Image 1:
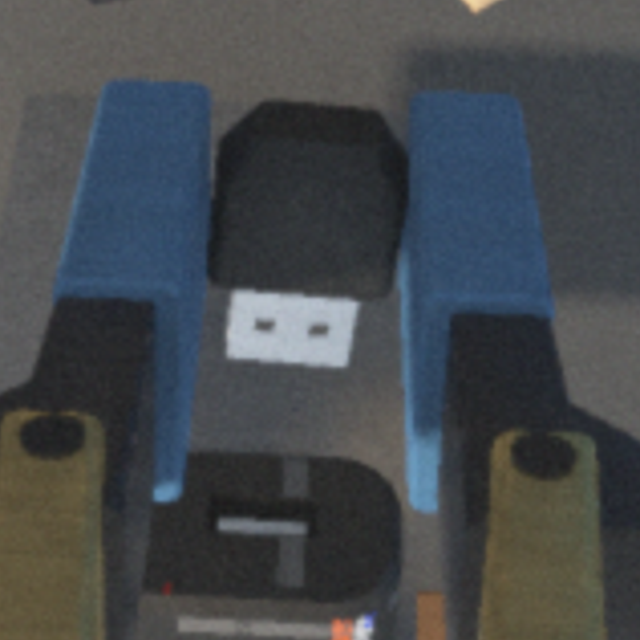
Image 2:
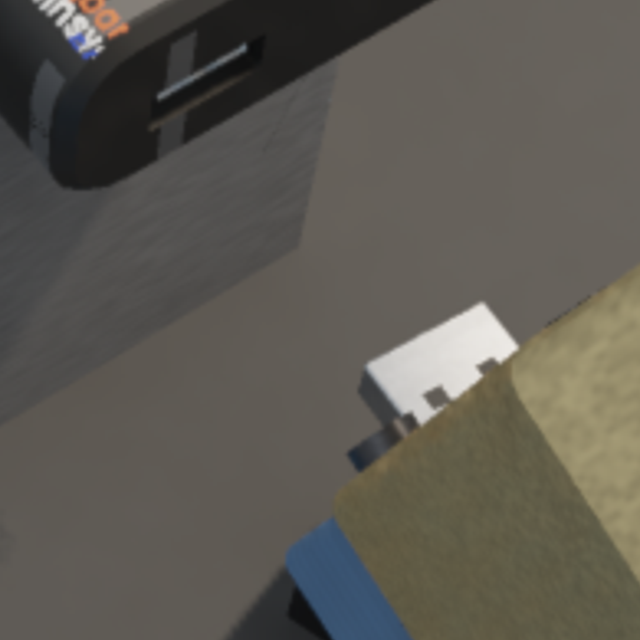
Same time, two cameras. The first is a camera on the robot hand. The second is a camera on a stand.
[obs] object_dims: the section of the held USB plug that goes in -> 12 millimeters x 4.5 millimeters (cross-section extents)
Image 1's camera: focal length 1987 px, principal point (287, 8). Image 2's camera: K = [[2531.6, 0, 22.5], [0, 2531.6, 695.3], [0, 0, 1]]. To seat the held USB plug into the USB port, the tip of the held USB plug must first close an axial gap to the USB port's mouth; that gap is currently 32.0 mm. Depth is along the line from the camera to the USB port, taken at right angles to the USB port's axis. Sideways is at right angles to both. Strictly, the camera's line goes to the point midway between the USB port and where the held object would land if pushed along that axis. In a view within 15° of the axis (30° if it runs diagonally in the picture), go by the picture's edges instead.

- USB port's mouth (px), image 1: (262, 515)
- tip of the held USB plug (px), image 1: (287, 345)
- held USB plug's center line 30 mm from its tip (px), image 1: (317, 138)
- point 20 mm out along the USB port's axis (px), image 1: (264, 407)
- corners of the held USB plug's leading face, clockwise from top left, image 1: (228, 321), (347, 331), (347, 368), (225, 358)
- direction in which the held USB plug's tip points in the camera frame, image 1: [-0.09, 0.72, 0.68]
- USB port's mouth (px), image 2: (207, 82)
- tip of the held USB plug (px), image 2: (419, 346)
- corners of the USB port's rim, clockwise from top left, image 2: (152, 97), (266, 32), (260, 68), (148, 132)
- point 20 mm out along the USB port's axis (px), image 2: (348, 241)
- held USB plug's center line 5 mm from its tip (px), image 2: (453, 391)
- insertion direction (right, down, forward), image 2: [-0.58, -0.75, 0.32]
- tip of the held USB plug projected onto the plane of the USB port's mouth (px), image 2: (188, 86)
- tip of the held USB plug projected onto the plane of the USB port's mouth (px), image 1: (281, 524)
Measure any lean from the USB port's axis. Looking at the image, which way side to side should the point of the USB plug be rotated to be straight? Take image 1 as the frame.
Right
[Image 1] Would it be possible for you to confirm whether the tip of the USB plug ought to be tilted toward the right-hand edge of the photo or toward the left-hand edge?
It ought to be tilted toward the right-hand edge.
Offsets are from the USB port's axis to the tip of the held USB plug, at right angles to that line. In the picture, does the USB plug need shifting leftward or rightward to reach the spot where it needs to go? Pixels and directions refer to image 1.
It needs shifting leftward.
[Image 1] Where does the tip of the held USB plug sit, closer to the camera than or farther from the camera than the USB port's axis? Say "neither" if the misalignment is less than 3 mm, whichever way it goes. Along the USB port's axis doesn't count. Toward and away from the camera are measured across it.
neither
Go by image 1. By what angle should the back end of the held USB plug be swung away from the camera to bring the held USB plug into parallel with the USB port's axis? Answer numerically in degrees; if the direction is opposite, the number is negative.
0
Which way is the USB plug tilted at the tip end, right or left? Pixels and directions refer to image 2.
Right
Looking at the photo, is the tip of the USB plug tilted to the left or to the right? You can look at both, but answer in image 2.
To the right.
